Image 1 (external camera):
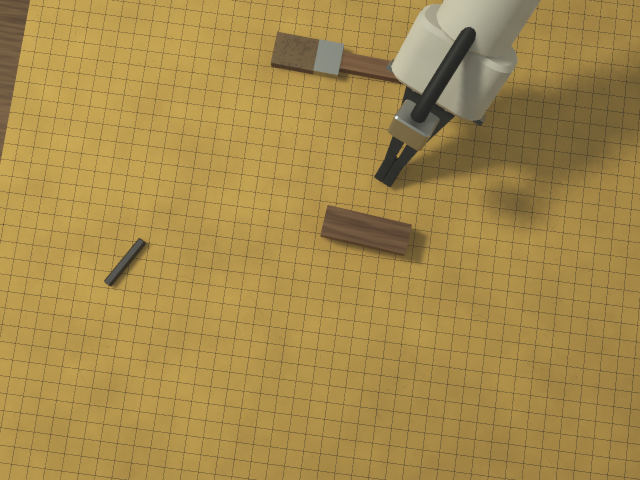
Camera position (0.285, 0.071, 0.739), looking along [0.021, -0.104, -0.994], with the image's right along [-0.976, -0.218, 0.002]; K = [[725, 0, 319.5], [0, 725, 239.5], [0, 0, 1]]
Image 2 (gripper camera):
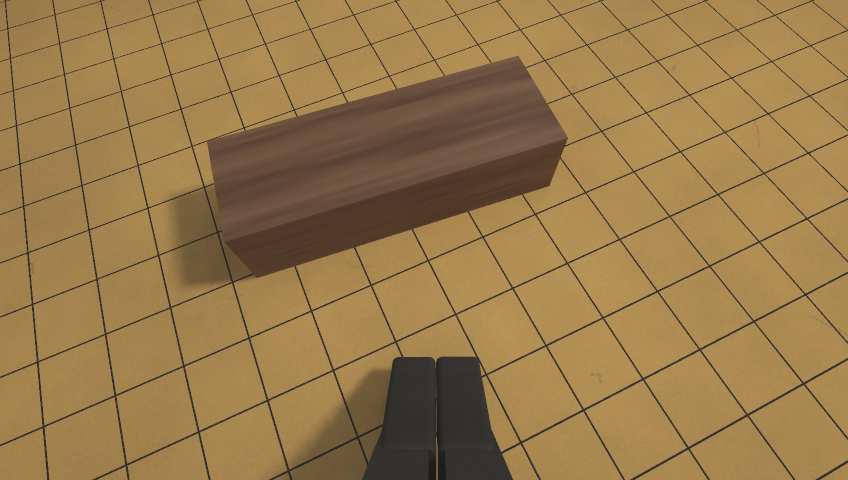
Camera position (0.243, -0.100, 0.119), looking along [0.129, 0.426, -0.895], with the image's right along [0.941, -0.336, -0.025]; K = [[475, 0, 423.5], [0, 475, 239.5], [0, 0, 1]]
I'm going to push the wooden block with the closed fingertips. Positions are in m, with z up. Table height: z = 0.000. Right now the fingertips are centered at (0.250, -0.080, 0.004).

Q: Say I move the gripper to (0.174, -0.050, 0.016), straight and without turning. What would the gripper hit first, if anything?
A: Nothing
